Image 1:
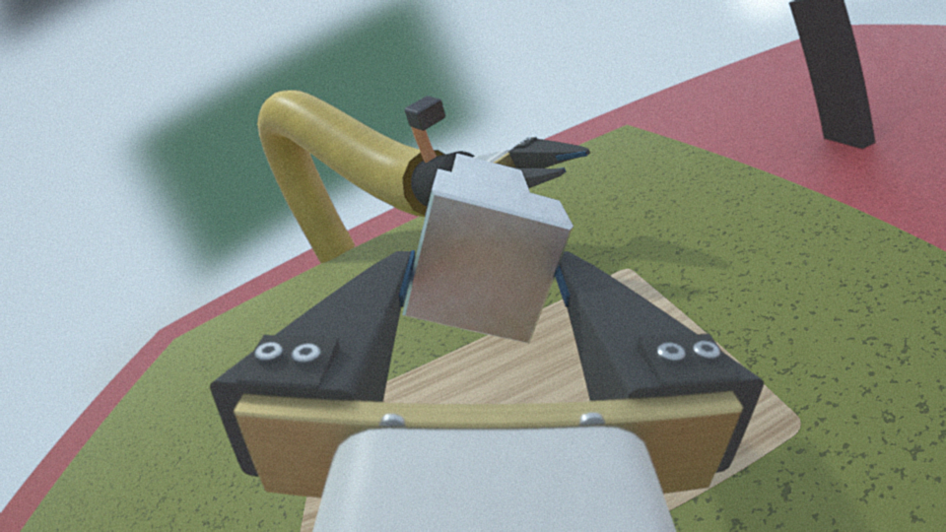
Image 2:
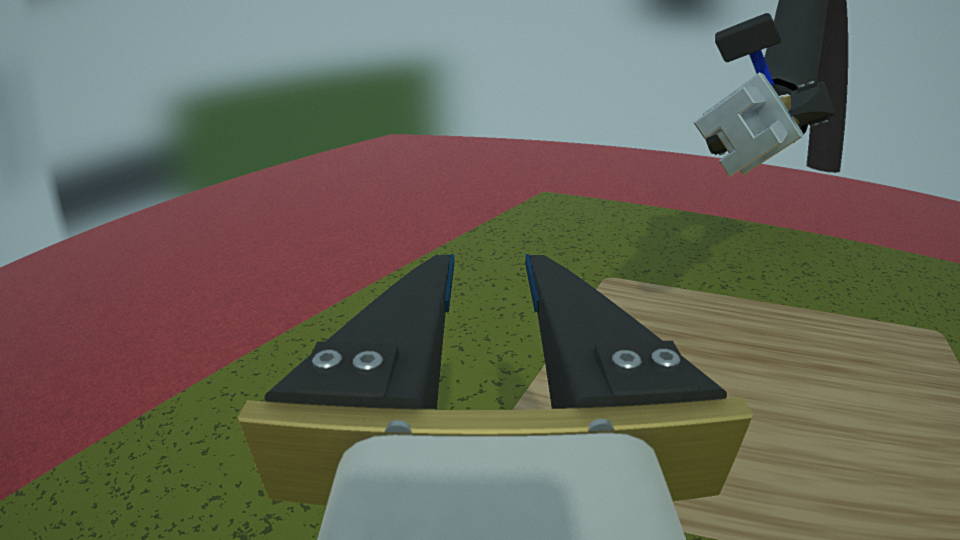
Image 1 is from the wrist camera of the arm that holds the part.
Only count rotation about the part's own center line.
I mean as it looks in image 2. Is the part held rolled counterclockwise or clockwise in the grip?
counterclockwise
